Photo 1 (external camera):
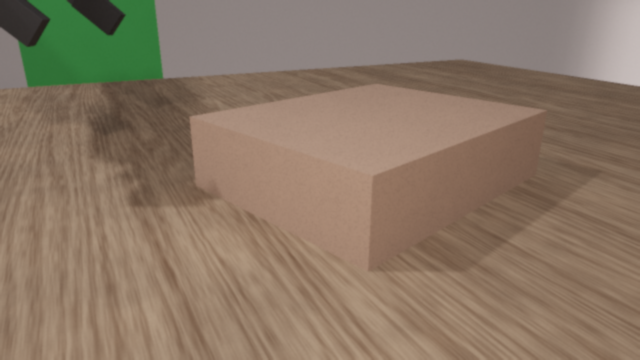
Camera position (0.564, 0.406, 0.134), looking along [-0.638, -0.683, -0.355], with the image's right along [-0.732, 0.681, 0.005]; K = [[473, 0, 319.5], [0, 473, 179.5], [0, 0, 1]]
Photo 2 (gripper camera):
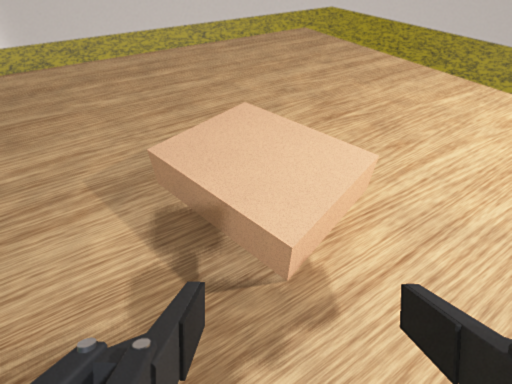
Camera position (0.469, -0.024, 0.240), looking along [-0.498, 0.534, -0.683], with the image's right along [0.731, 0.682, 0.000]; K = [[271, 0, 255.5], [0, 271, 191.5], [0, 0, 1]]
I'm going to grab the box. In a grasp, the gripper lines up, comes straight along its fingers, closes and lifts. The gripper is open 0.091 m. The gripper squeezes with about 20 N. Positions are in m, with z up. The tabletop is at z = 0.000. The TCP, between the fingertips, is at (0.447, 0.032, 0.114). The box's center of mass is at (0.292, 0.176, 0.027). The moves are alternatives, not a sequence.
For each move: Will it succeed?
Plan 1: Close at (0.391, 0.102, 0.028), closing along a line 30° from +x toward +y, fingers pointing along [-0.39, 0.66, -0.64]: No.
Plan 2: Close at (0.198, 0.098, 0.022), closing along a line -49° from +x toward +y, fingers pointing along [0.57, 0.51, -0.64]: No.
